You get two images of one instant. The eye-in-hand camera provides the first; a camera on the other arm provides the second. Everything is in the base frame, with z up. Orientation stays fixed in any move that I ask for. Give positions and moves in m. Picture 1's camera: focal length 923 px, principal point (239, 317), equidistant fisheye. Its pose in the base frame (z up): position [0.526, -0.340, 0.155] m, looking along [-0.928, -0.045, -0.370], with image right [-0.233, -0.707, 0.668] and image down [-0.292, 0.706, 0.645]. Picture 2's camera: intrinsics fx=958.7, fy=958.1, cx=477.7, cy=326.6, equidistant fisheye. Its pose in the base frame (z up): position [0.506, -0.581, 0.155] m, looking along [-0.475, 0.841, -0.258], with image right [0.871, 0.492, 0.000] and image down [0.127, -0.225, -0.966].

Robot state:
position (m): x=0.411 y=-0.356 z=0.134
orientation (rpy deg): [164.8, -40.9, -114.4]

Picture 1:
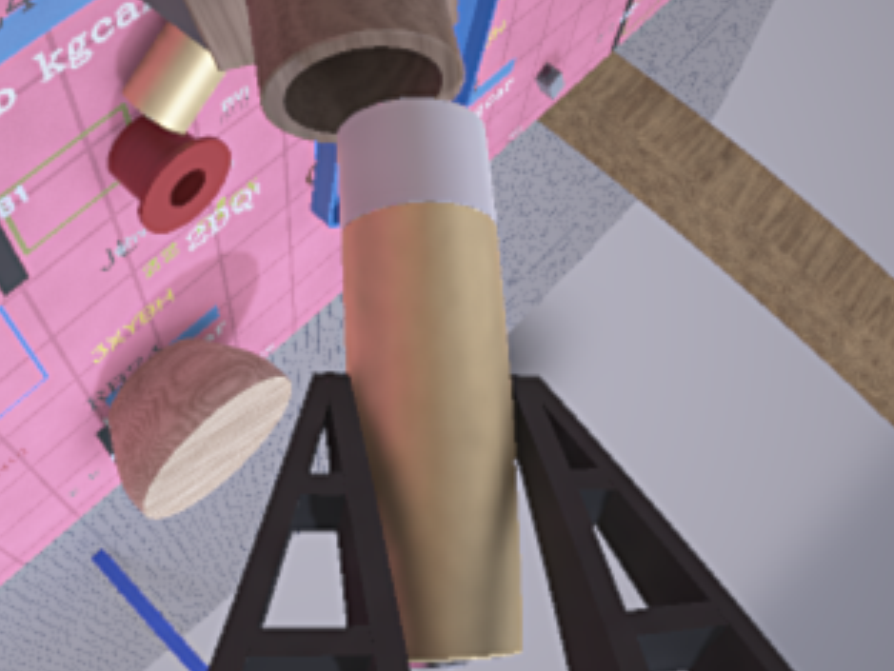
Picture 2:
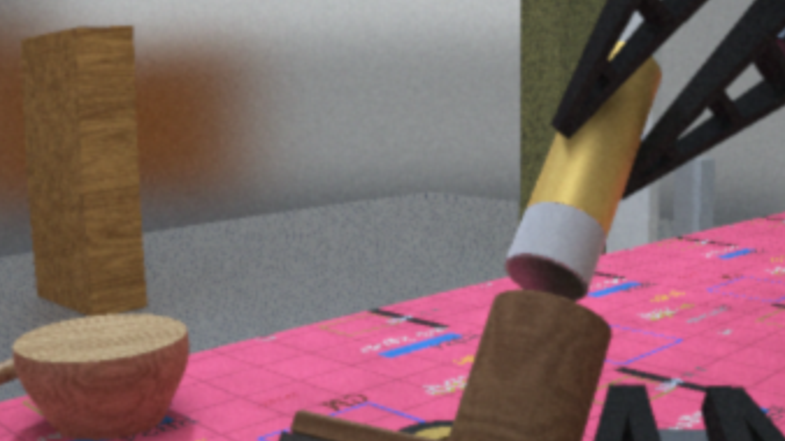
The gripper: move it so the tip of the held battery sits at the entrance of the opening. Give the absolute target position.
x=0.413 y=-0.356 z=0.125
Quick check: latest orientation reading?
[164.8, -40.9, -114.4]
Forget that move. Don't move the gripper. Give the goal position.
x=0.411 y=-0.356 z=0.134
